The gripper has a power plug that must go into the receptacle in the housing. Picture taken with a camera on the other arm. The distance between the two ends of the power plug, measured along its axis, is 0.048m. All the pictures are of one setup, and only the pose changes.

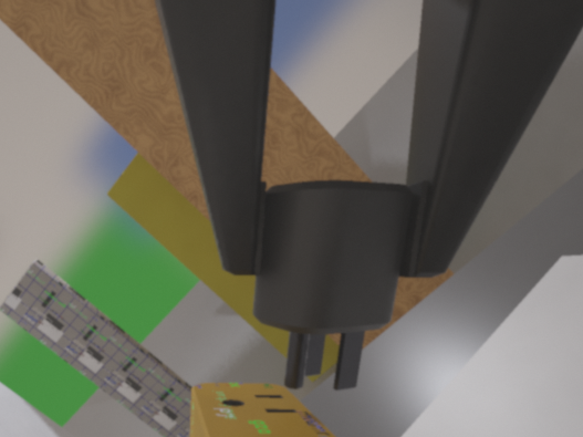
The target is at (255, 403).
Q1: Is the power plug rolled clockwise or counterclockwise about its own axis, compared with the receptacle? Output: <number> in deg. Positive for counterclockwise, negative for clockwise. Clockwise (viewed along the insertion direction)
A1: 24
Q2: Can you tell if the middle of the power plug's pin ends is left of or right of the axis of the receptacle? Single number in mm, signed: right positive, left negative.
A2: 14
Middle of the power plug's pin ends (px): (311, 384)

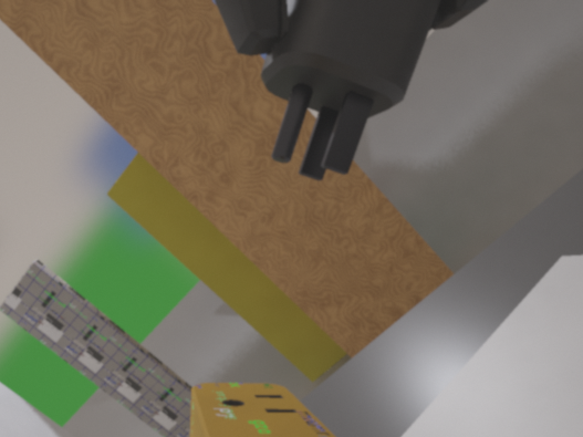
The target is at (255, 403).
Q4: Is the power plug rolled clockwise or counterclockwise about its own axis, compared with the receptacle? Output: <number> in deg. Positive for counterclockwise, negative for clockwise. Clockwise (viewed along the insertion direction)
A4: 7
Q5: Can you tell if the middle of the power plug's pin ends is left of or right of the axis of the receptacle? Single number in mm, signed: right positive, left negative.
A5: 7
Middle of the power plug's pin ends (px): (302, 168)

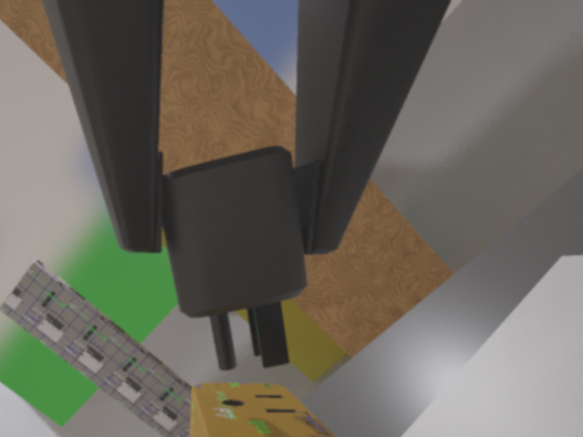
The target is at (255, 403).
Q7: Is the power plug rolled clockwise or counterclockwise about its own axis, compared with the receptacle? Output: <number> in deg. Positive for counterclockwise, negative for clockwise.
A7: -2
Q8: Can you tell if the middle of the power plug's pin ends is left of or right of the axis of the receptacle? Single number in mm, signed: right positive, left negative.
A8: -2
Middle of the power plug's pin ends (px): (250, 363)

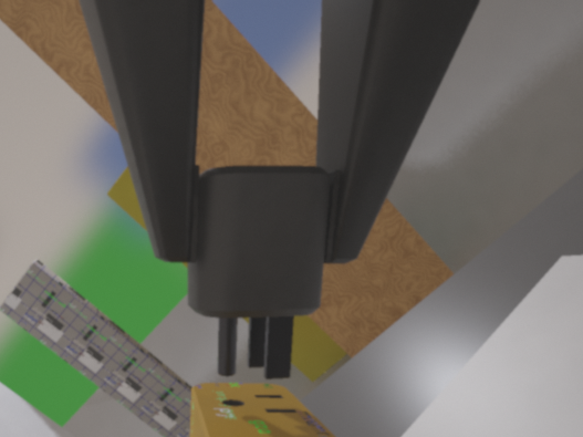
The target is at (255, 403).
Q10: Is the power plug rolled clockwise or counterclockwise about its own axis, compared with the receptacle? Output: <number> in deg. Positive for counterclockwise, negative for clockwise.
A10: 8
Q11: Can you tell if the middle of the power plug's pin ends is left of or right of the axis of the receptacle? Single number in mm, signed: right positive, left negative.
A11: -2
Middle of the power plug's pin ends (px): (248, 373)

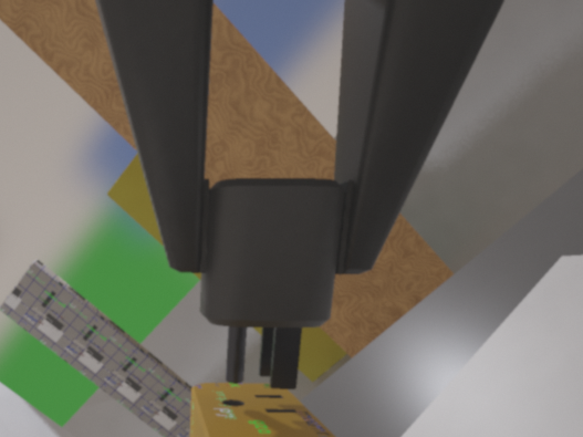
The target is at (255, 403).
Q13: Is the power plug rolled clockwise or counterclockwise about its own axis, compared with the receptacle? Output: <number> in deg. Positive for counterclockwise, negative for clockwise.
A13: 0
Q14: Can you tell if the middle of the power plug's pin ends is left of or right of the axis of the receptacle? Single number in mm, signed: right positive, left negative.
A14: 0
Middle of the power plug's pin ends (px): (256, 382)

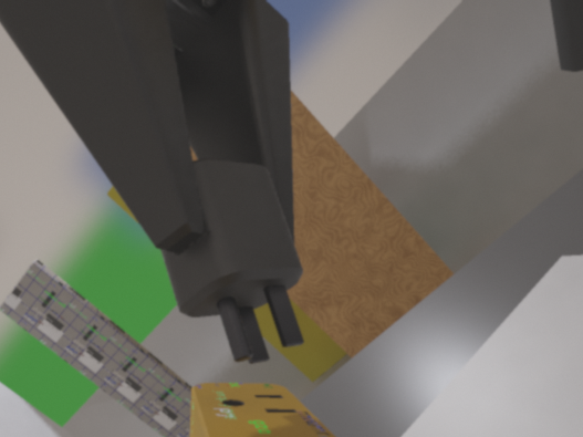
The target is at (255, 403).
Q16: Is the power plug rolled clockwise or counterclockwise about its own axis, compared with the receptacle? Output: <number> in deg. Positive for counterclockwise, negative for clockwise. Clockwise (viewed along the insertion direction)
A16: 32
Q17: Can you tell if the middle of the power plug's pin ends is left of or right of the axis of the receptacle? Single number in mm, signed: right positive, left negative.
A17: 1
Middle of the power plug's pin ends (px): (261, 356)

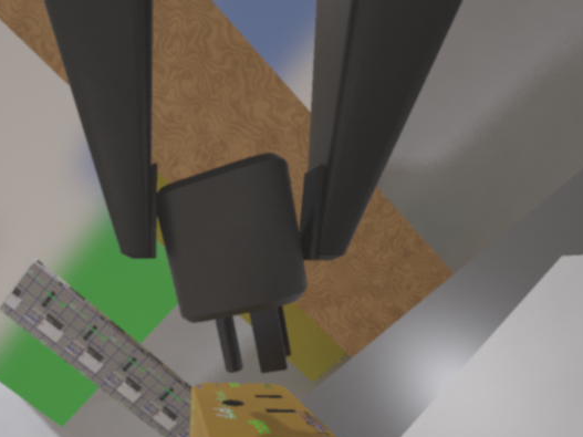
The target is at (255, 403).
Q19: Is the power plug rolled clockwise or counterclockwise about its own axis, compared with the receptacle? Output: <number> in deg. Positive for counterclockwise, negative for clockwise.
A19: -20
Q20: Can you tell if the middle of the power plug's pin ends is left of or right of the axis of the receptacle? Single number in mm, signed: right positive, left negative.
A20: 0
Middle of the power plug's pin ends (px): (257, 367)

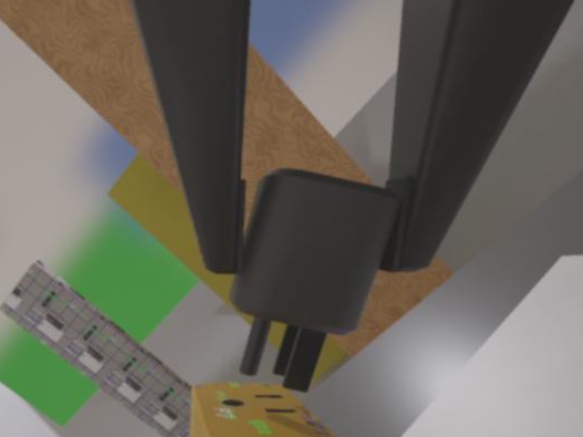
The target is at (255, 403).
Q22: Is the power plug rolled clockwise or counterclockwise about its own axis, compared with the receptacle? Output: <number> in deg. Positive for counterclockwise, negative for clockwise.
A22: -3
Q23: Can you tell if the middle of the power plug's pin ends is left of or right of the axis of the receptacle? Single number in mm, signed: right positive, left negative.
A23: 3
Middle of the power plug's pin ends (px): (269, 378)
